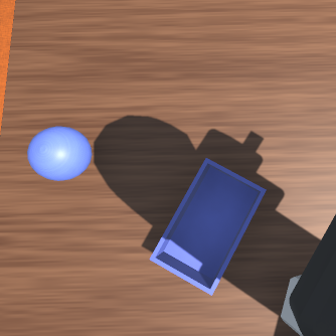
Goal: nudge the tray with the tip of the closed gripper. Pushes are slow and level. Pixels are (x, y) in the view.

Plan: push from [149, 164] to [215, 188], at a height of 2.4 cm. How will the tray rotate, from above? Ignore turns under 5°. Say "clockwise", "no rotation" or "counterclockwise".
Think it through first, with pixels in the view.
In the view, it goes mostly right.
The center of mass is at [210, 222].
The push's line passes above the center of mass.
Pushing right, above the center of mass, turns it clockwise.
Answer: clockwise
